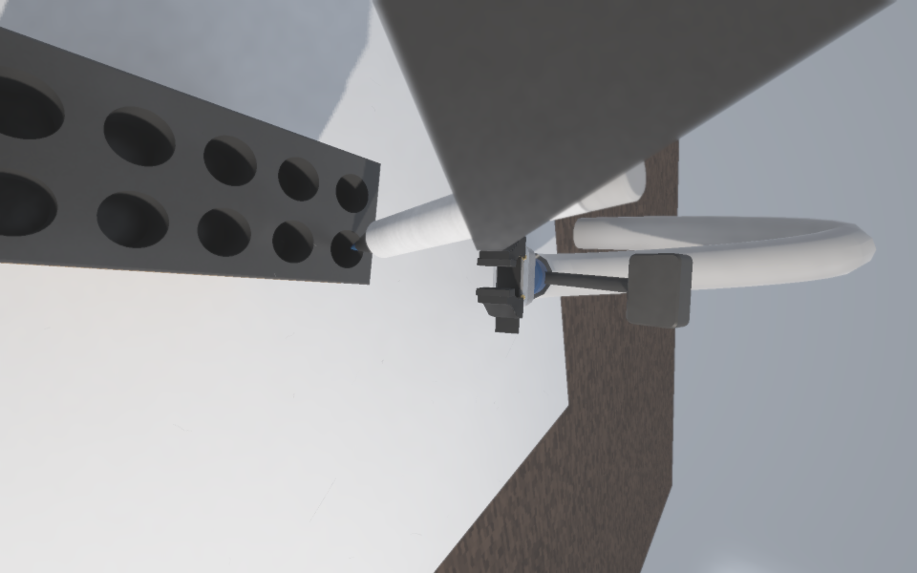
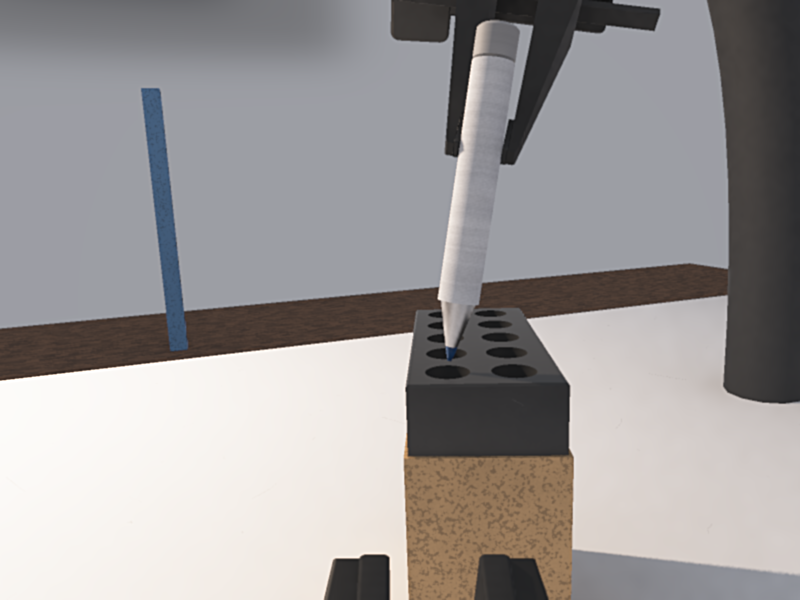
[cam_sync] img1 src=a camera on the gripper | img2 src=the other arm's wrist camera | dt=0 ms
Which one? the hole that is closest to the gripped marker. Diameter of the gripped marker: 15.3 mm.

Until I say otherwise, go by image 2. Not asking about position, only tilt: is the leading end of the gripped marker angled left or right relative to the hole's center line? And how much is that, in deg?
left, 9 degrees
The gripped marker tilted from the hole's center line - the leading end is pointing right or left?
left
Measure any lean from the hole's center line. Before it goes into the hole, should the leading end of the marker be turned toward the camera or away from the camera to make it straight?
away
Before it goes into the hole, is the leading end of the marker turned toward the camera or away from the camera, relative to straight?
toward
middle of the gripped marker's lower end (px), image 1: [352, 247]
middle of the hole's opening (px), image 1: [347, 249]
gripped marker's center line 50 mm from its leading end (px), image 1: [426, 226]
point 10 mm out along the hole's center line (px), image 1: [360, 249]
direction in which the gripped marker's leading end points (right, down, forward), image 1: [-0.71, 0.08, 0.70]
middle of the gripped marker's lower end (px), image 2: [449, 360]
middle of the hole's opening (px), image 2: [447, 371]
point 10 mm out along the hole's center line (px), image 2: [447, 346]
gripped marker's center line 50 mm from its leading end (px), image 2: [469, 229]
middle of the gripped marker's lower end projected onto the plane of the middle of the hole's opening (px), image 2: [449, 371]
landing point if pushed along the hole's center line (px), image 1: [346, 247]
